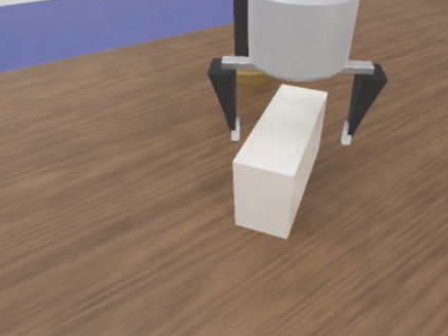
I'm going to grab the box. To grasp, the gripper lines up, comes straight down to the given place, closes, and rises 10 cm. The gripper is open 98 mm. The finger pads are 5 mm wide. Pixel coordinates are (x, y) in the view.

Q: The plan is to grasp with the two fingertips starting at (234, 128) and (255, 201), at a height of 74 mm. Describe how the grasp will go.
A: It slips out as the fingers close.
